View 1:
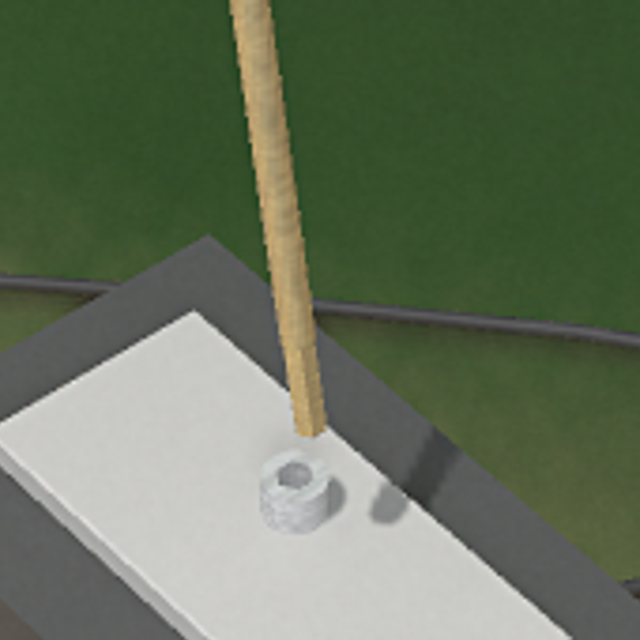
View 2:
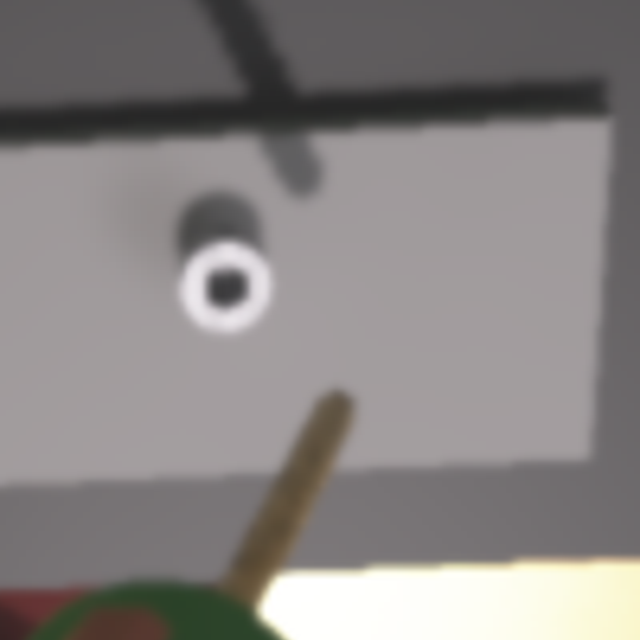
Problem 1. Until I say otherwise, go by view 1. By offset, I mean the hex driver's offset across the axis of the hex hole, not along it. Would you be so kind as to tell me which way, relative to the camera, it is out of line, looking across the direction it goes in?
Toward the camera
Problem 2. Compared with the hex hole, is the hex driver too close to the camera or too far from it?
Too close
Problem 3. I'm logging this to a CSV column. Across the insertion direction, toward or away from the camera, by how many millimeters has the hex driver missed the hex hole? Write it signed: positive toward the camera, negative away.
8.5
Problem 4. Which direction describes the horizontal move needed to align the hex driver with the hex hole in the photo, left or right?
Left
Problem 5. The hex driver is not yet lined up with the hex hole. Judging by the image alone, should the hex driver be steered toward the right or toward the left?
Toward the left
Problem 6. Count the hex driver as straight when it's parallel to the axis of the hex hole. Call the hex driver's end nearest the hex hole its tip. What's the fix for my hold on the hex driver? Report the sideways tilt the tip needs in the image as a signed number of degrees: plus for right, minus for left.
-7.8°
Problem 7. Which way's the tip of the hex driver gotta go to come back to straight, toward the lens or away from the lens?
Away
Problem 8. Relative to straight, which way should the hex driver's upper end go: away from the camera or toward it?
Its upper end should go toward the camera.
